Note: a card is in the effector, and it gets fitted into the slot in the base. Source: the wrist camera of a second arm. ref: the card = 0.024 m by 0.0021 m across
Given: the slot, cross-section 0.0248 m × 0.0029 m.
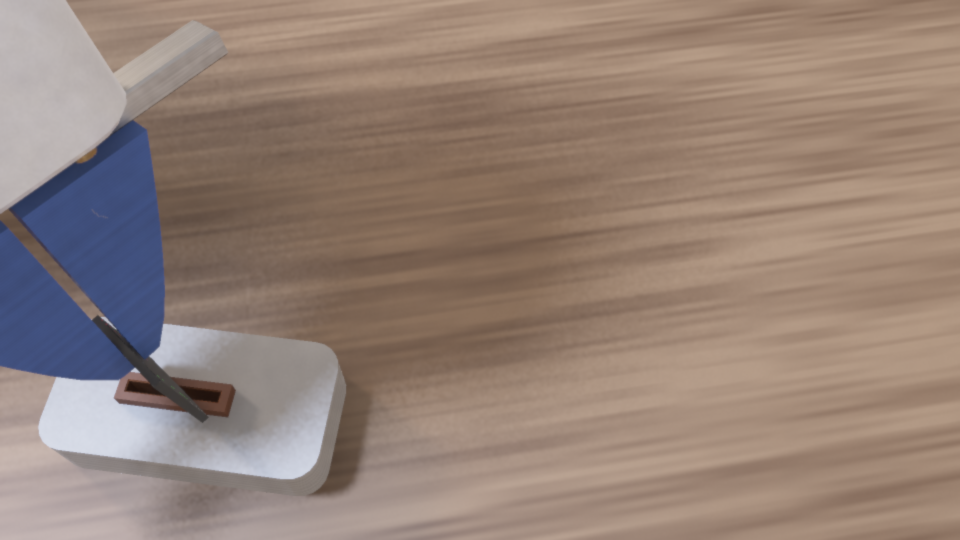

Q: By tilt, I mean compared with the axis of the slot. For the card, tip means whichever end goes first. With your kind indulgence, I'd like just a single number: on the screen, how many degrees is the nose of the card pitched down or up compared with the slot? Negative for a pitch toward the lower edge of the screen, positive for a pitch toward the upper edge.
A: +5°

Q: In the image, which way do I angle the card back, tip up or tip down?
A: Tip down

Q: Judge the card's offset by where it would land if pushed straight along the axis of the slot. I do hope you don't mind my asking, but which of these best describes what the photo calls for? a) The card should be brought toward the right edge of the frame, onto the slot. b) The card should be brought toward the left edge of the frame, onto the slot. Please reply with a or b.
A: b

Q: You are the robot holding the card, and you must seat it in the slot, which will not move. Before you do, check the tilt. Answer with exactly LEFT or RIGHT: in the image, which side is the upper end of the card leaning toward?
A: LEFT

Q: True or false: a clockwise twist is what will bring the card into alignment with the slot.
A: False

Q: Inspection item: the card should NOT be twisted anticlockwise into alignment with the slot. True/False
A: False
